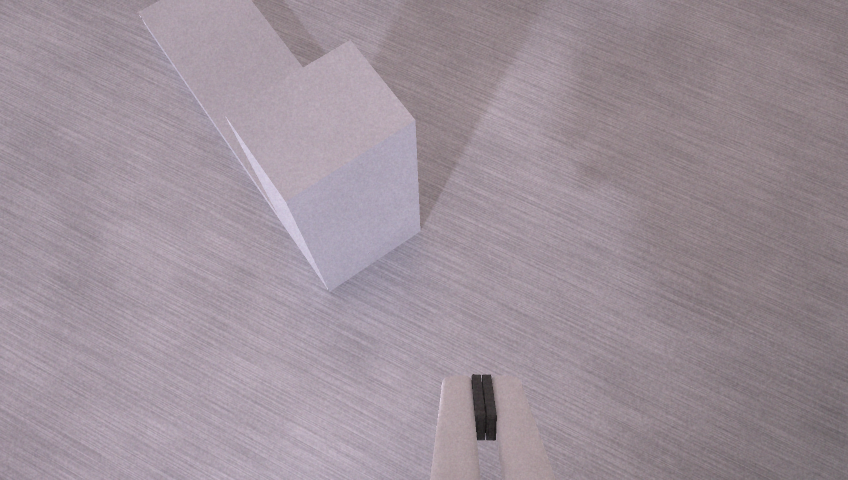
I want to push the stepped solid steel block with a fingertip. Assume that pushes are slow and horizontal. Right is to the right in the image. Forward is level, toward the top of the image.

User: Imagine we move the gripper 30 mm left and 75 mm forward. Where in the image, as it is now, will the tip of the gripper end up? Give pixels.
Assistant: [352, 80]

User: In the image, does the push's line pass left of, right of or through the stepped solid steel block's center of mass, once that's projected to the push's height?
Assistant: Right of it

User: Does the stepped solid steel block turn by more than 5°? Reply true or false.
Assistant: true
